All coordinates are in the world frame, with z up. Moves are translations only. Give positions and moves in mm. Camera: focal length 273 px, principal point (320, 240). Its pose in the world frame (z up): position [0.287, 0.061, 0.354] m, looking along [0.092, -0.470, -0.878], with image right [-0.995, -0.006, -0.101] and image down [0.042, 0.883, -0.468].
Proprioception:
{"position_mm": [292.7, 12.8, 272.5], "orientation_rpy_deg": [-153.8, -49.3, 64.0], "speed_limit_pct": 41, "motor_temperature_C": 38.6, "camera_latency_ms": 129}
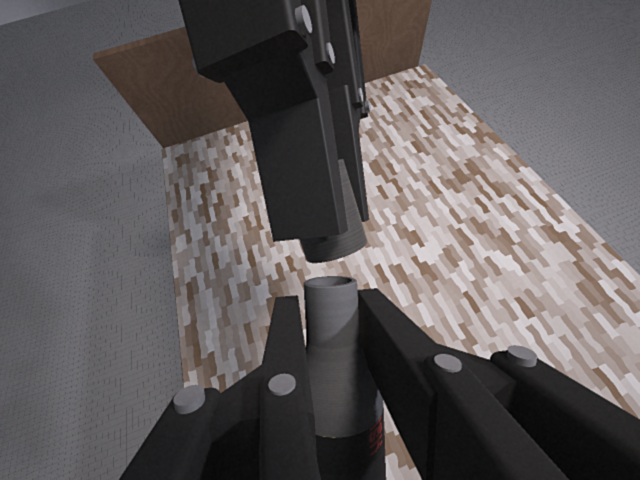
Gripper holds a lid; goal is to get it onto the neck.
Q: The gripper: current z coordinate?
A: 272.5 mm
